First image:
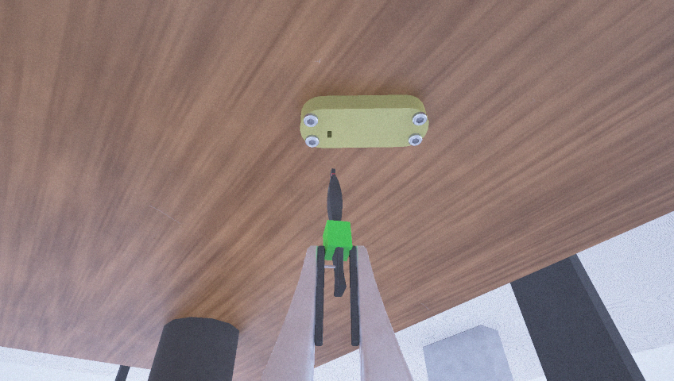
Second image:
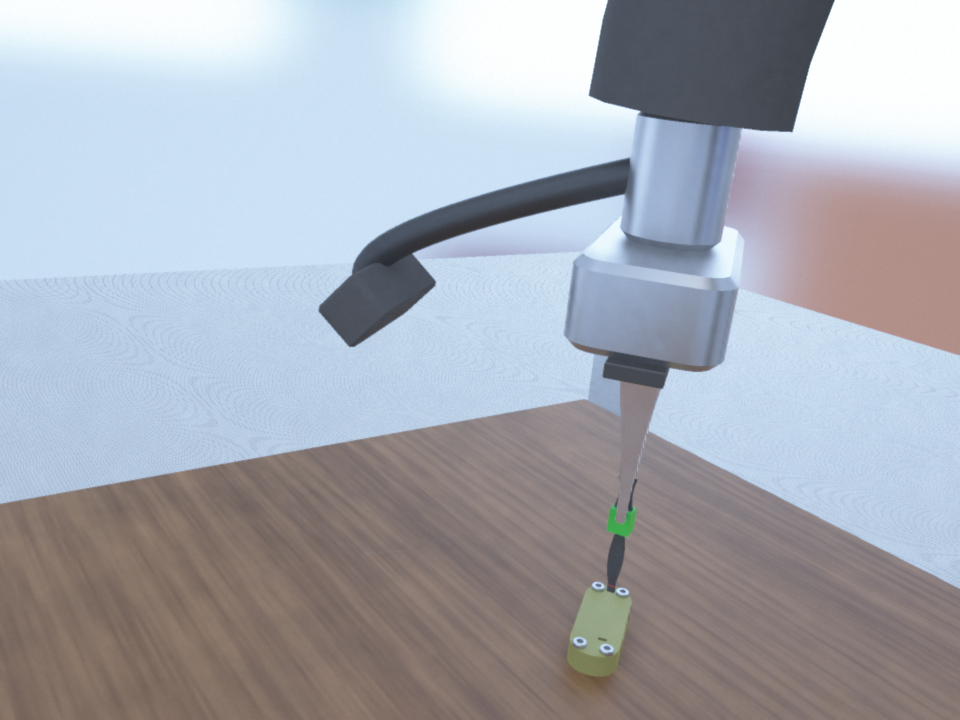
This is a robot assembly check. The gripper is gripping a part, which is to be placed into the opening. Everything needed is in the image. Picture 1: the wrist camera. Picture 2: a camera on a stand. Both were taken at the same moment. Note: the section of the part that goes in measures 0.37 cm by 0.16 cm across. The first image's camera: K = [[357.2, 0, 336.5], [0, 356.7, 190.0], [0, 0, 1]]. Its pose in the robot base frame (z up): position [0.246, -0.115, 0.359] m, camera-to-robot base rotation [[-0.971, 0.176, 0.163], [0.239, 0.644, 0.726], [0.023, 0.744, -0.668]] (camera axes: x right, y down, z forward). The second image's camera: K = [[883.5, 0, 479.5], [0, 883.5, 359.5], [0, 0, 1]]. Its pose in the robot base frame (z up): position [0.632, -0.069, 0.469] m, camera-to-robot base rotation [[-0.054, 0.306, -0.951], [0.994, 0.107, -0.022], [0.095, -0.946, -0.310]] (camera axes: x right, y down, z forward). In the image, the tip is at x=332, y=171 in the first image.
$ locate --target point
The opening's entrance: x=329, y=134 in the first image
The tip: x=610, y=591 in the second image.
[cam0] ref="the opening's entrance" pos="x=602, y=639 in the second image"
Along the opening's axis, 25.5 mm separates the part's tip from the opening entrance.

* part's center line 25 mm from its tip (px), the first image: x=335, y=215
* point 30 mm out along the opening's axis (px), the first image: x=330, y=178
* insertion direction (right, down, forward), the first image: [-0.02, -0.74, 0.67]
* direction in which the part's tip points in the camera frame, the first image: [-0.05, -0.74, 0.67]
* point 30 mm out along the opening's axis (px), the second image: x=611, y=584
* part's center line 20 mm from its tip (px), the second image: x=616, y=553
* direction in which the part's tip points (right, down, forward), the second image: [-0.09, 0.95, 0.28]
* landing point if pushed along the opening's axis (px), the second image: x=603, y=638
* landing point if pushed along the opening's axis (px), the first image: x=331, y=134
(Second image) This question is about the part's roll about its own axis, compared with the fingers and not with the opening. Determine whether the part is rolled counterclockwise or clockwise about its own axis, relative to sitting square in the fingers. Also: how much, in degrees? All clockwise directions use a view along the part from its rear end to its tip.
Hard to tell from this view: somewhere between 36° clockwise and 4° clockwise. A closer look or another angle would help.
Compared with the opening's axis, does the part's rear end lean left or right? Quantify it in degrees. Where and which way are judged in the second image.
0°
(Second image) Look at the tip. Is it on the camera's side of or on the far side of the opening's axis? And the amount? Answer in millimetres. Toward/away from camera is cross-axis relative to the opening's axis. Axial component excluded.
1.1 mm to the far side
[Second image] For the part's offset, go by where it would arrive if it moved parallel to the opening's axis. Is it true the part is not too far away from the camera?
No
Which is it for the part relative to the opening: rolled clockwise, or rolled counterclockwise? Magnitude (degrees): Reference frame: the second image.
Hard to tell from this view: somewhere between 21° clockwise and 11° counterclockwise. I'd look again from closer, or from another side.
